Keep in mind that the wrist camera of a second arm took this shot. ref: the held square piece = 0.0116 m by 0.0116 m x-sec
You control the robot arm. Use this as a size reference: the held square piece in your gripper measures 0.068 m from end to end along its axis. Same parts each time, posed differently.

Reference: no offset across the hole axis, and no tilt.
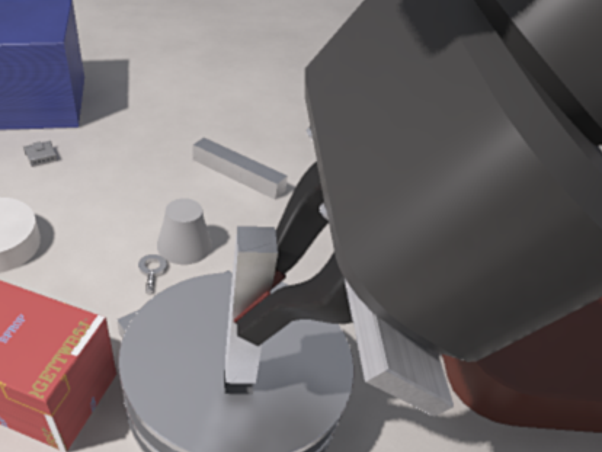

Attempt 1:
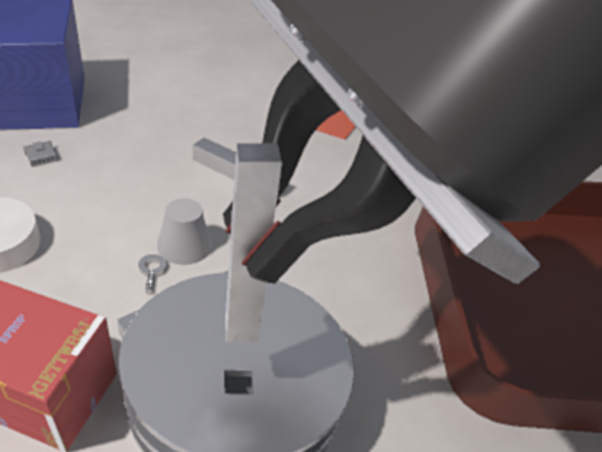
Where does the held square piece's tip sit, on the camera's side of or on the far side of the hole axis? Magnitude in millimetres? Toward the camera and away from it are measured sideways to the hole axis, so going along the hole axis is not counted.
1.7 mm to the far side

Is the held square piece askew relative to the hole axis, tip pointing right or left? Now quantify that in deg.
1° right

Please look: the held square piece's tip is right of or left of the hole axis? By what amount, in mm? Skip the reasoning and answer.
1.3 mm left
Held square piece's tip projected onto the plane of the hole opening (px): (236, 378)
